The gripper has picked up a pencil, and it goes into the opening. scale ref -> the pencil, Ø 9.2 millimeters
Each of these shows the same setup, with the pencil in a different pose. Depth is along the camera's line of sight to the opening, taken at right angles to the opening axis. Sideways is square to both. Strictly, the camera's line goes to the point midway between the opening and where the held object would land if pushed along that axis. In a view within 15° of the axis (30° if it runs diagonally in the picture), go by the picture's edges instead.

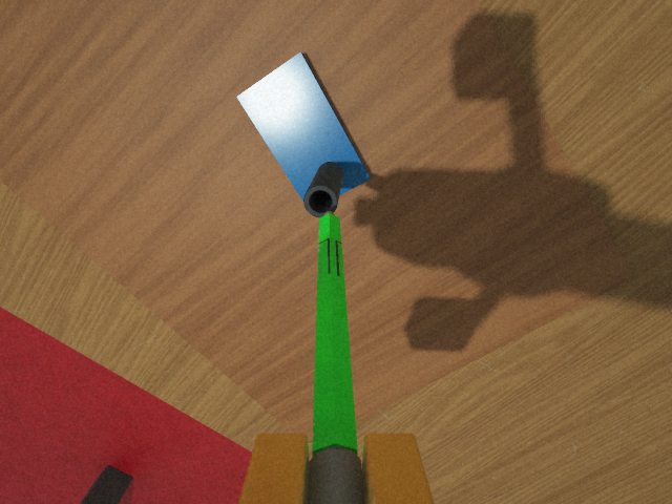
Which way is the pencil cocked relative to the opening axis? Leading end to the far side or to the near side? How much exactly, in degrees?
5 deg to the near side
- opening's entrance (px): (320, 201)

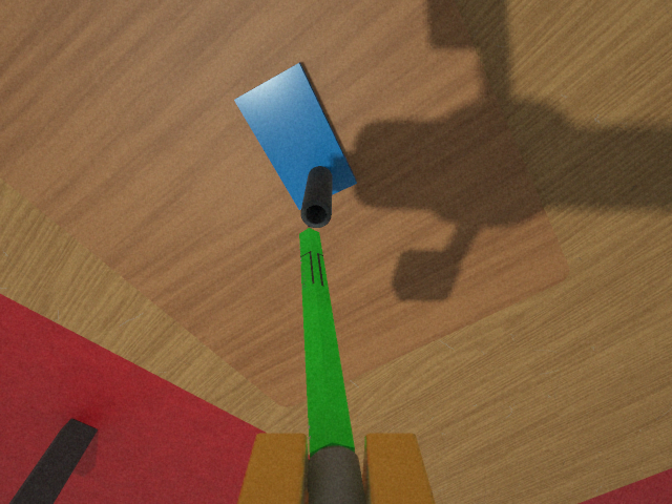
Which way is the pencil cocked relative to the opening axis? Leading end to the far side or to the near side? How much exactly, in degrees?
4 deg to the far side
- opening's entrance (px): (316, 214)

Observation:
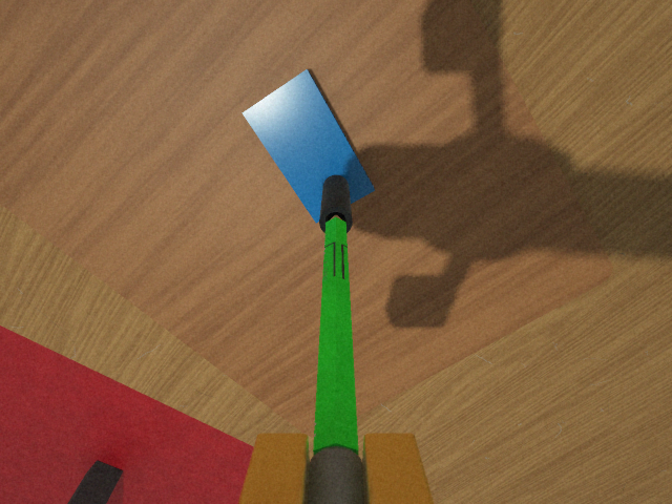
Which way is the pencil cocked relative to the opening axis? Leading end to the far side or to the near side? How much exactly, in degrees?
3 deg to the near side
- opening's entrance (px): (335, 222)

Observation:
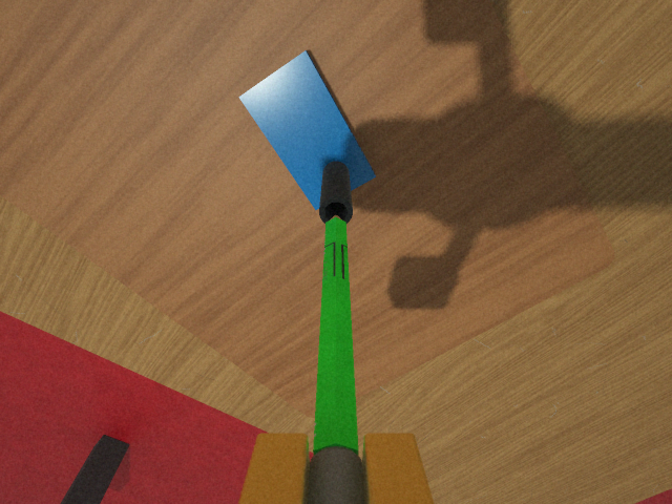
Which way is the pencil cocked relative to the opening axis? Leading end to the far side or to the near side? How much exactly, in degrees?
0 deg
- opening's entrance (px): (336, 212)

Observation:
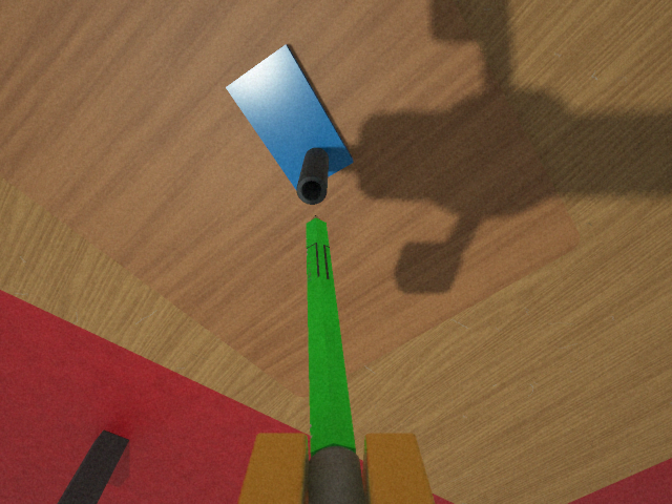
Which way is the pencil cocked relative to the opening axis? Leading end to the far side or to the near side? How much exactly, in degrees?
1 deg to the far side
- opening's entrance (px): (311, 190)

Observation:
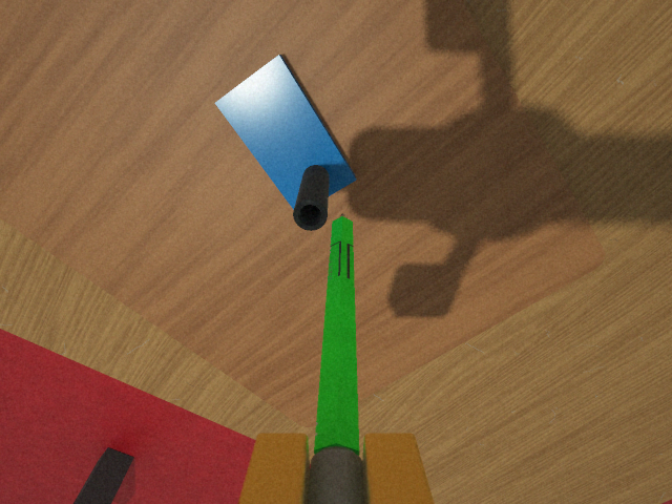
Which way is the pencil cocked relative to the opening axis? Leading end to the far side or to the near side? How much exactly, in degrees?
2 deg to the near side
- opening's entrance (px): (310, 215)

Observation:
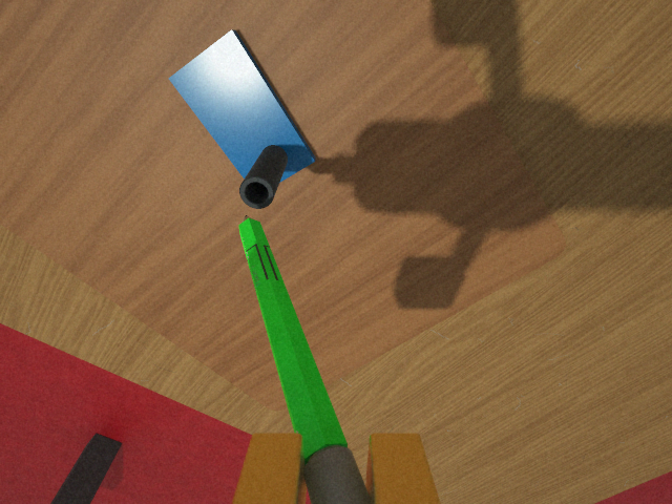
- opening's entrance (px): (256, 193)

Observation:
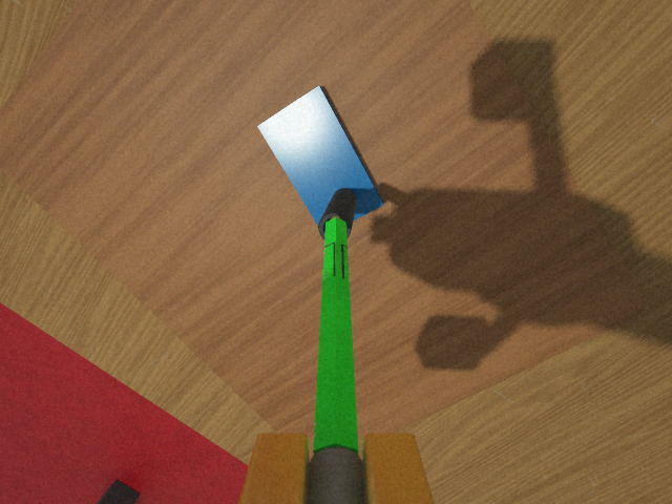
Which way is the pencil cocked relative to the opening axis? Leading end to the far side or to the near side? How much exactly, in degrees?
6 deg to the near side
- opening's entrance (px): (334, 228)
